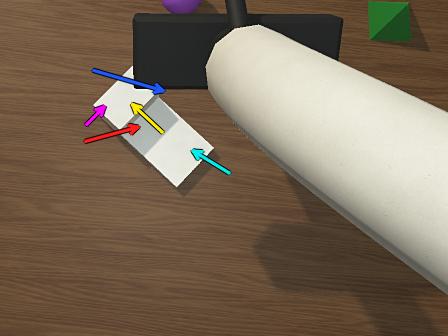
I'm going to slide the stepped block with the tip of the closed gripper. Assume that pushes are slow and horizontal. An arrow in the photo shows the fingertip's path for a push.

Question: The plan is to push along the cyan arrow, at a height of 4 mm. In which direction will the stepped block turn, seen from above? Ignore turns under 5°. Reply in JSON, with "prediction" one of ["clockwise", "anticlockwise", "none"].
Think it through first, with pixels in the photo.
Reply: The push goes from (229, 172) to (193, 151).
In the photo, it goes mostly left.
The center of mass is at (142, 117).
The push's line passes through the center of mass.
Pushing left, through the center of mass, slides it with almost no turn.
Answer: {"prediction": "none"}
